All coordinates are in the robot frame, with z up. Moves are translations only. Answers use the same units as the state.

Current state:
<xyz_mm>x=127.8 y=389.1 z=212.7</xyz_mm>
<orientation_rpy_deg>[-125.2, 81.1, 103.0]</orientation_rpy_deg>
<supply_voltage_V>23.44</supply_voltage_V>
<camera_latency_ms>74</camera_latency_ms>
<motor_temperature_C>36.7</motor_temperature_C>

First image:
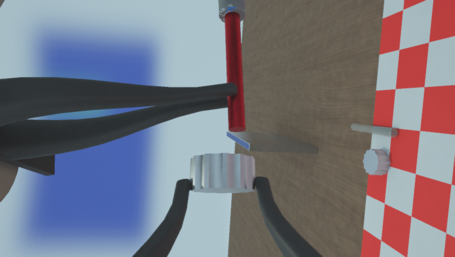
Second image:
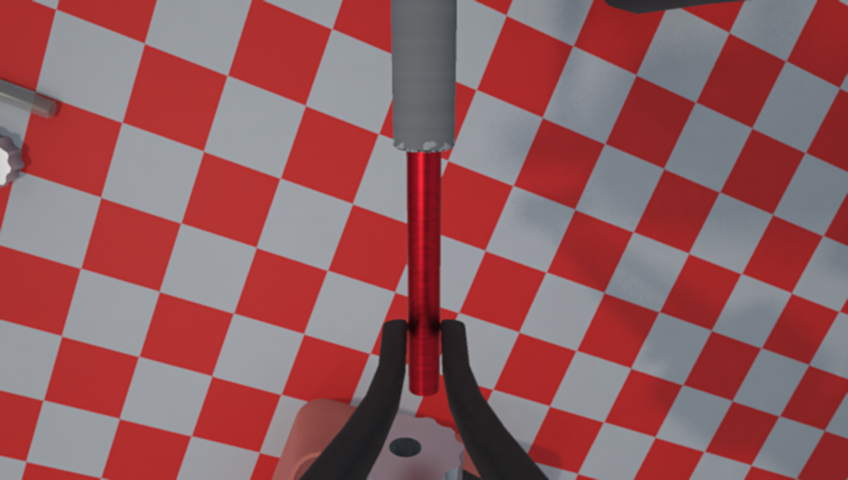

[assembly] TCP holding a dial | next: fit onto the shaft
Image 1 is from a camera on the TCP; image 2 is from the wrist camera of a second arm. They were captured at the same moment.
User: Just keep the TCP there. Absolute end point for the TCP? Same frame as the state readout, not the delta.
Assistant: x=127.8 y=389.1 z=212.7
